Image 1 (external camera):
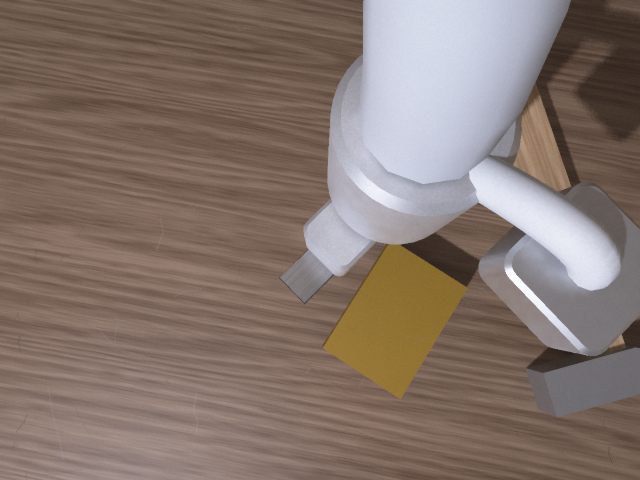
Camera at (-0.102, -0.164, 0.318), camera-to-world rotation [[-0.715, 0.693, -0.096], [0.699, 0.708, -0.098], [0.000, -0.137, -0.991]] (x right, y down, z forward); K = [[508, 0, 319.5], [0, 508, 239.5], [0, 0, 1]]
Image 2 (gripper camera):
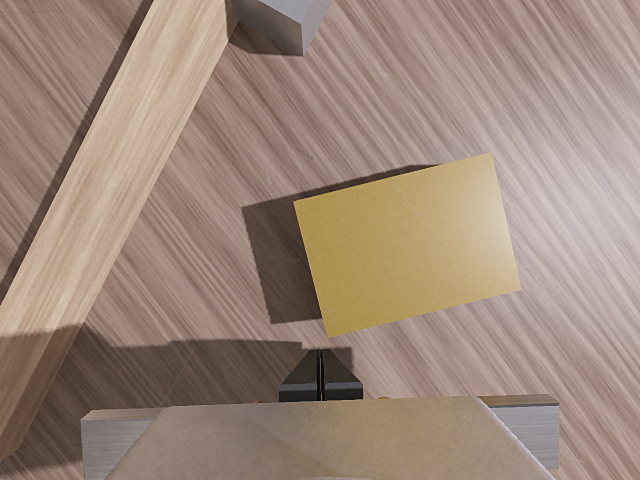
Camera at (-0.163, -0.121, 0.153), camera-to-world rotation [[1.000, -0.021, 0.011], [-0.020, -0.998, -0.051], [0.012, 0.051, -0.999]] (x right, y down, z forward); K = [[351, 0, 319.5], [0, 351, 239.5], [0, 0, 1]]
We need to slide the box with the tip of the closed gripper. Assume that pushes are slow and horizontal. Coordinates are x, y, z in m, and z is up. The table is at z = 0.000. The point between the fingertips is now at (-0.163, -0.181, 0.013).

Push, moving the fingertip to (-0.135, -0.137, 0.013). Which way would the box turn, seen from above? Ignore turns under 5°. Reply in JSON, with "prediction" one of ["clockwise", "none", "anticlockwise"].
{"prediction": "clockwise"}

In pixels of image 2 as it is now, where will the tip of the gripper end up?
(387, 259)

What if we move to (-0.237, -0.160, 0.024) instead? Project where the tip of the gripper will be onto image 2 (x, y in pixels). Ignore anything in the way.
(119, 331)

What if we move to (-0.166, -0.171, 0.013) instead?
(311, 343)

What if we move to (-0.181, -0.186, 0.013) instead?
(276, 381)

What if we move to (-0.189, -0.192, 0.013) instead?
(256, 395)

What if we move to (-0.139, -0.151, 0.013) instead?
(378, 294)

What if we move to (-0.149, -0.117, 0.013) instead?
(351, 210)

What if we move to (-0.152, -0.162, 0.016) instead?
(347, 324)
